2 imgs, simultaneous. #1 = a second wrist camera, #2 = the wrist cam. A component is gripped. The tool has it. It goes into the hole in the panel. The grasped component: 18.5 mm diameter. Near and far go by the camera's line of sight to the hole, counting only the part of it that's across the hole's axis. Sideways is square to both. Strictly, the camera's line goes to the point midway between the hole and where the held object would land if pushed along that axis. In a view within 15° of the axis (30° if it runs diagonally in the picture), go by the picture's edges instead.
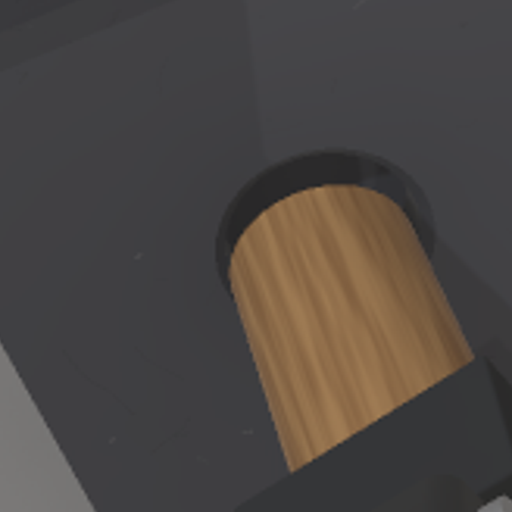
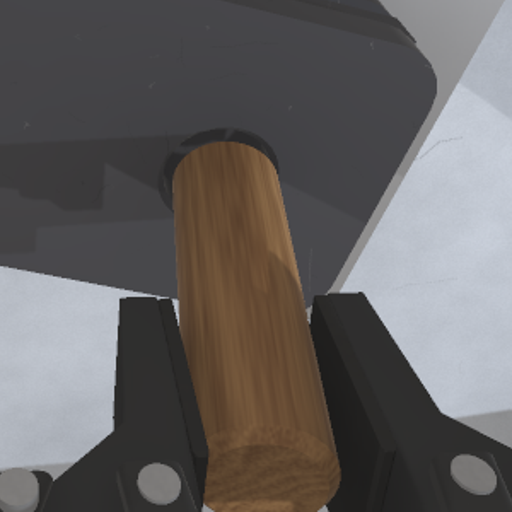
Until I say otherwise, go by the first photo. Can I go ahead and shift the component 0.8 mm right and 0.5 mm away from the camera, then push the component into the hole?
Not yet. Tilt the component's tail end 2.9° left and 7.4° towards the camera, pivoting on its tip. Then make that move, and slide it straight in.

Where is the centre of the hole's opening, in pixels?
[325, 244]

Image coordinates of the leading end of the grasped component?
[318, 250]

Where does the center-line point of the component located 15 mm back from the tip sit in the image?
[361, 359]

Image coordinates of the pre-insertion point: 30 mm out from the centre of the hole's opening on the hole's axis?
[392, 453]

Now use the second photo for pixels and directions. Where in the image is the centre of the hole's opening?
[218, 177]

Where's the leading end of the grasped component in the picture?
[224, 178]

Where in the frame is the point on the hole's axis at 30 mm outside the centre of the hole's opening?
[260, 300]

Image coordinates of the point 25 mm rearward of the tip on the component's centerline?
[237, 278]

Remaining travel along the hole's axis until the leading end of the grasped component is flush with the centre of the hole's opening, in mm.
1.2 mm

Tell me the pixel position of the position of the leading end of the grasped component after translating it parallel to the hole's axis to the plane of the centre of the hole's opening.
[222, 174]

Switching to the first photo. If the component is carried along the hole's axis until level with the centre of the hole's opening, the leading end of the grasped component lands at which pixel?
[316, 243]

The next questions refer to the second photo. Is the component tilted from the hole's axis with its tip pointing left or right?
right

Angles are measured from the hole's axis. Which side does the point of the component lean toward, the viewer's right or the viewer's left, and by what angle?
The viewer's right, 7.5°
